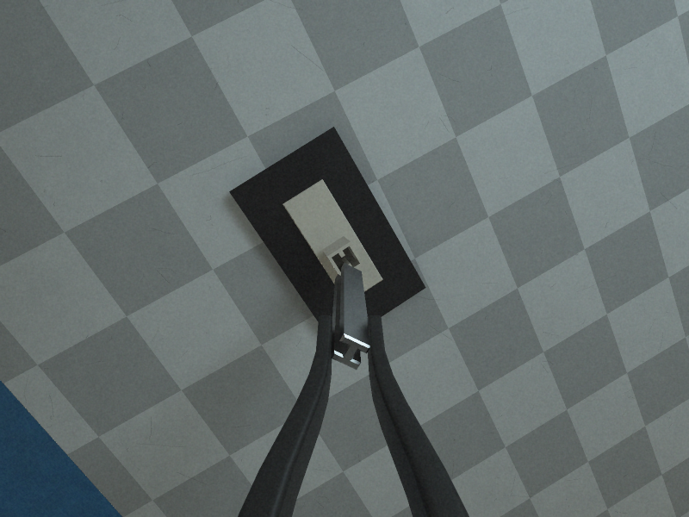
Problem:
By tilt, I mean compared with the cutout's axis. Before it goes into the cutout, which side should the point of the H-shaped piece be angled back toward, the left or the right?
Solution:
It should be angled back toward the left.
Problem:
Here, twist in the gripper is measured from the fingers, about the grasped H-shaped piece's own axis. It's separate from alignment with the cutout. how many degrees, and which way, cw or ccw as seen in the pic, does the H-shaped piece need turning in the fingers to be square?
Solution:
28° ccw
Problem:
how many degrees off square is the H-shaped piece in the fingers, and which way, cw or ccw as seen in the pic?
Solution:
28° cw
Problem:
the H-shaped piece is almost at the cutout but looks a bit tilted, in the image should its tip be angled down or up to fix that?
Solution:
its tip should be angled down.
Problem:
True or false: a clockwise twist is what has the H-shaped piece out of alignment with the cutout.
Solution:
False
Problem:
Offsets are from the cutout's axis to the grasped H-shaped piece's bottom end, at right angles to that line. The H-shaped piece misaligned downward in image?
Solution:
Yes
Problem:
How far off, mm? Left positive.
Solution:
1.0 mm
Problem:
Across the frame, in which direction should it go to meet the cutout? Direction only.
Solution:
right
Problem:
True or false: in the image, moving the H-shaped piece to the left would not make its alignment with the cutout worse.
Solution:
False
